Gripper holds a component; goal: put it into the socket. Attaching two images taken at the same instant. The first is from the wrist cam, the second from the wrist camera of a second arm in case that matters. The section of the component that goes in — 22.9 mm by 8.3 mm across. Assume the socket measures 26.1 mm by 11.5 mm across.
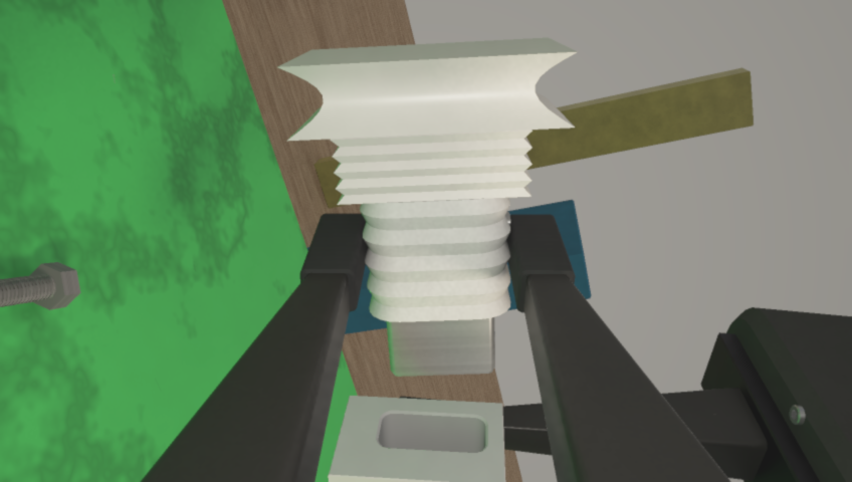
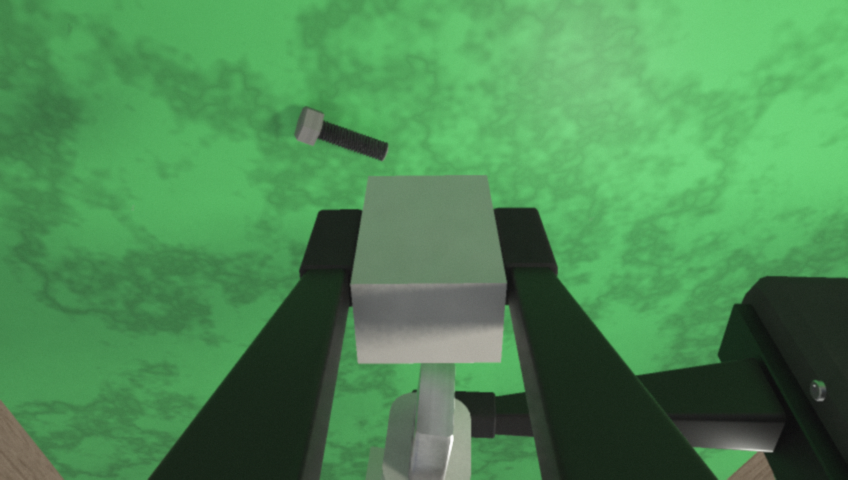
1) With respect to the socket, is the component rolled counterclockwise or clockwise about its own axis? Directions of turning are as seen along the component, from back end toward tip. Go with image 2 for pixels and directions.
Counterclockwise

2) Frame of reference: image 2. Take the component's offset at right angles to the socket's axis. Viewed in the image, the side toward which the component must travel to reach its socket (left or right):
Left

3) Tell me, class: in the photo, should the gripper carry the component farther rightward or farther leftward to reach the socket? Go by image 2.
It should carry it farther leftward.

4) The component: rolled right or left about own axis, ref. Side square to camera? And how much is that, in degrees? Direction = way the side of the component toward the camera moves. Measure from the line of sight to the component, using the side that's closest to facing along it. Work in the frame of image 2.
Right, 5°

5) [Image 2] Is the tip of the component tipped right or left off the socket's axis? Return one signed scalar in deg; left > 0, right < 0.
-7

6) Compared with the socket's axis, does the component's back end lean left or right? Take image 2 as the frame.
Left

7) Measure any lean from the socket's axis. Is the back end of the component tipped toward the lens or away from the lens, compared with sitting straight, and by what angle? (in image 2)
Away from the lens, 3°
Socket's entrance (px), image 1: x=432, y=430
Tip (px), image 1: x=442, y=364
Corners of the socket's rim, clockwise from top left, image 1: x=383, y=411, x=485, y=416, x=485, y=451, x=376, y=445
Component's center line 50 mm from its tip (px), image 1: x=432, y=143
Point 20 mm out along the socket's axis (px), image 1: x=432, y=367
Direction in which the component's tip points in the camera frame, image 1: [0.05, 0.93, 0.37]
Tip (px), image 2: x=436, y=395
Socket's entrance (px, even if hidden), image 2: x=418, y=304
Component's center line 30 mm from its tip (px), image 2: x=422, y=473
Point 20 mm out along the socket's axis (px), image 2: x=420, y=374
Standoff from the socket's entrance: 23.9 mm
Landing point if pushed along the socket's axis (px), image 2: x=436, y=312
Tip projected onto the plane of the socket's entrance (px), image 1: x=442, y=442
